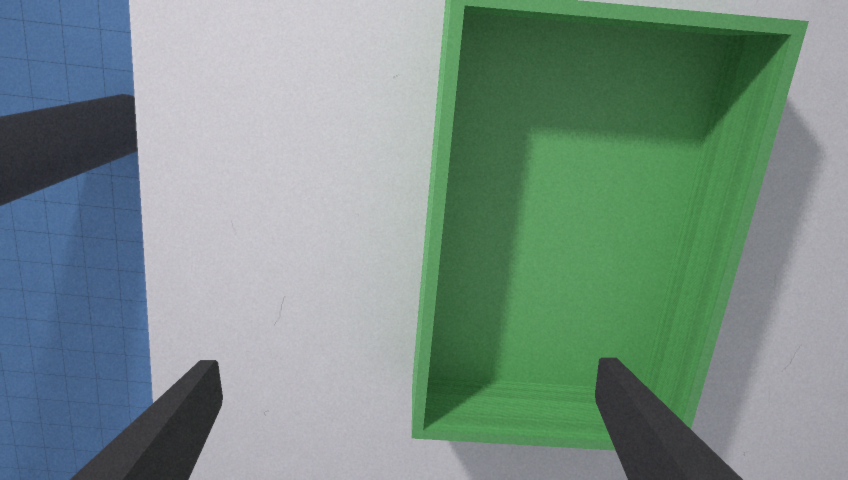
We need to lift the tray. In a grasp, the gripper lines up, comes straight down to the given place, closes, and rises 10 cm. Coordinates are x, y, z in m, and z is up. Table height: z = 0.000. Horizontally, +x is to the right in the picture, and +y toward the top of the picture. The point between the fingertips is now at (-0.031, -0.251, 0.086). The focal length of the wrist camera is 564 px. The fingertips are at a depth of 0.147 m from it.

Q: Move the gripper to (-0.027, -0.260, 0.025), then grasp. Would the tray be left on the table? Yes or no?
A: No

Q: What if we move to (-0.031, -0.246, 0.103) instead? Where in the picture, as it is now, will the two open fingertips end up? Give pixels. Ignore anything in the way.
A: (192, 405) and (622, 402)

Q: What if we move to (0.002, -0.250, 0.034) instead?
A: (364, 291) and (646, 289)
